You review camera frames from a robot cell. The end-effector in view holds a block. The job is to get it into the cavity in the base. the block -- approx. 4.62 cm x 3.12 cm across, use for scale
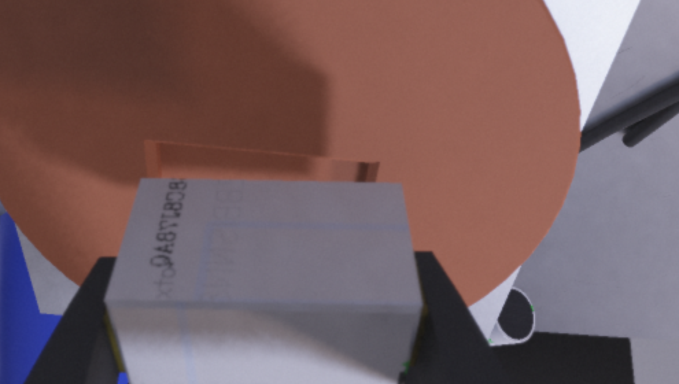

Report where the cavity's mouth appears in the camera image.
(258, 212)

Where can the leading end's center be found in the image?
(272, 238)

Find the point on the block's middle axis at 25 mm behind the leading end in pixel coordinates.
(266, 347)

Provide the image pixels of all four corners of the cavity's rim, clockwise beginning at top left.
(153, 147), (369, 168), (349, 268), (162, 250)

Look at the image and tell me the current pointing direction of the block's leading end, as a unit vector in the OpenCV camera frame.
[0.01, -0.66, 0.75]

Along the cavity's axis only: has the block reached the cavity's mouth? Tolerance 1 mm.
No

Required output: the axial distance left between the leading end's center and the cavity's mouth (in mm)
22 mm

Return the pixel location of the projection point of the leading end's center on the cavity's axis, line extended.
(248, 284)

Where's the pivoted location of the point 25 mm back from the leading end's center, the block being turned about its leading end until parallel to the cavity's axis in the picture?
(259, 345)

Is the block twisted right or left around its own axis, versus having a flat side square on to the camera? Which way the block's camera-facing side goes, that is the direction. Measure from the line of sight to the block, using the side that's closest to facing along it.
Left

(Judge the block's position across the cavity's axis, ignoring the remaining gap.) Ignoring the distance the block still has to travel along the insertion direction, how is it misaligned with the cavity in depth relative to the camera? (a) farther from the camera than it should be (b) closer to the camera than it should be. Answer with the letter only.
b

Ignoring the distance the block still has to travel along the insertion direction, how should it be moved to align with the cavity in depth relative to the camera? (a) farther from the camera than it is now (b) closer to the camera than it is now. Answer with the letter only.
a

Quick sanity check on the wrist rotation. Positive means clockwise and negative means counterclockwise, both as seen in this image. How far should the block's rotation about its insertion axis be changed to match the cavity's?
4°

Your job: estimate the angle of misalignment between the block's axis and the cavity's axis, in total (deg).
3 deg
